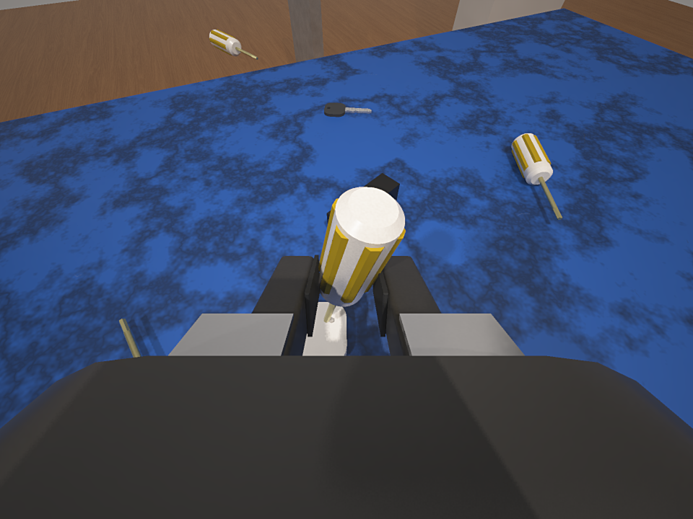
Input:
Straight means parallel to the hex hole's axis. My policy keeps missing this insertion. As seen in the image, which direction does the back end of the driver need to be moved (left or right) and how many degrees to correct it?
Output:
Left, 10 degrees

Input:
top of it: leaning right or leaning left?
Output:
right

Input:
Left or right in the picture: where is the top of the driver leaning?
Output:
Right

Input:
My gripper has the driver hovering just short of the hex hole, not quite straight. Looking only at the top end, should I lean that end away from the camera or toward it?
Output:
Away from the camera.

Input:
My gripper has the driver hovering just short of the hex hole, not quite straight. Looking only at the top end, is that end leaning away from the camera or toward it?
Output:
Toward the camera.

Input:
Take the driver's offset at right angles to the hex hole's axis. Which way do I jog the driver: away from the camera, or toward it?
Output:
away

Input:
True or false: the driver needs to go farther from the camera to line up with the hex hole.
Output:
True

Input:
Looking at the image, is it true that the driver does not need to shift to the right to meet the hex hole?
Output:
No

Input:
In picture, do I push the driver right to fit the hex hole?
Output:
Yes
